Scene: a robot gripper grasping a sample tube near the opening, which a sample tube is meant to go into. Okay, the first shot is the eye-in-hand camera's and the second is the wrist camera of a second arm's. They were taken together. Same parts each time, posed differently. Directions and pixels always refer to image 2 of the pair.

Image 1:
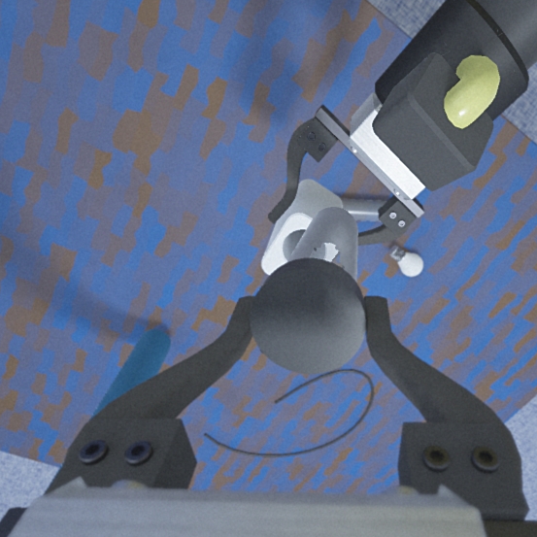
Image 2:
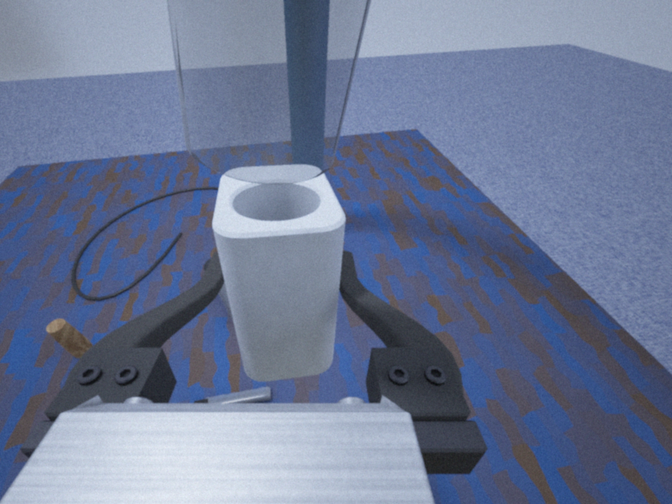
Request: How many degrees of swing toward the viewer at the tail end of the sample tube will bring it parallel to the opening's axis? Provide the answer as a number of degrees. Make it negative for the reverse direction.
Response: -8
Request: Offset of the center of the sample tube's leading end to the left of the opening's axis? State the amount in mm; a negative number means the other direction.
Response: 2.4

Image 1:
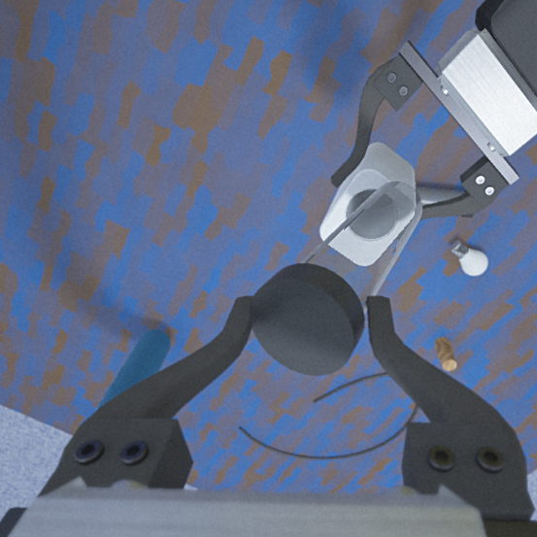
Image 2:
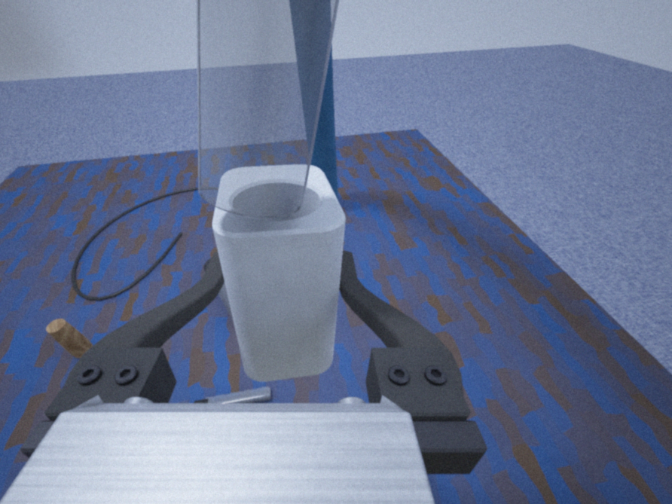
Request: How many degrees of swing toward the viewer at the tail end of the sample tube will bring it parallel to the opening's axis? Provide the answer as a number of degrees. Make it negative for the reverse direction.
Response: 6
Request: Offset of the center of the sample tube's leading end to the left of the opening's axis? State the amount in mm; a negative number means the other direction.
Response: 6.7

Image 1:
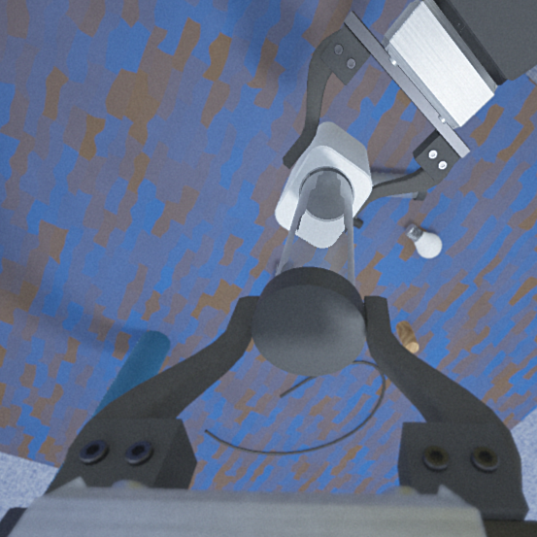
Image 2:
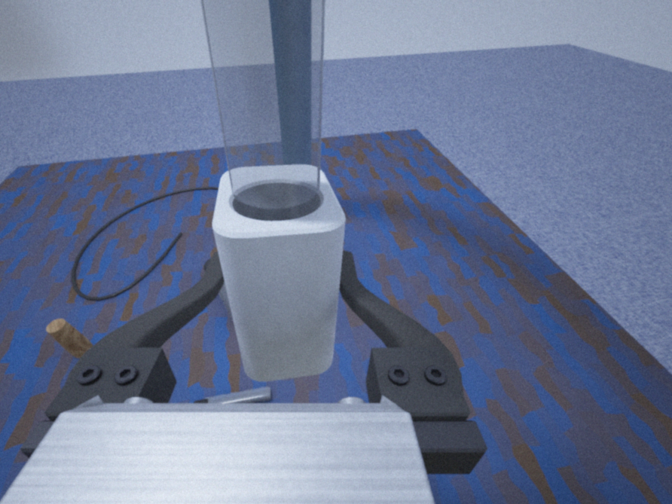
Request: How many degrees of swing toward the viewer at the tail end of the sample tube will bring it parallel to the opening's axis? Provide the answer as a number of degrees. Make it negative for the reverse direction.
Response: 0
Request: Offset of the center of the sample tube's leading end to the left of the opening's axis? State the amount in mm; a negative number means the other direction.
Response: 0.0
